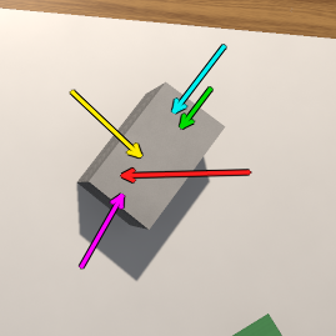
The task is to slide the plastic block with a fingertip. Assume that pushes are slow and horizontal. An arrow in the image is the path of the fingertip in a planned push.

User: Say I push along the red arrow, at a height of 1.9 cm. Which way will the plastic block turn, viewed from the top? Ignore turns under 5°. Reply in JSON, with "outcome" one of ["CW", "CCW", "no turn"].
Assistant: {"outcome": "CW"}
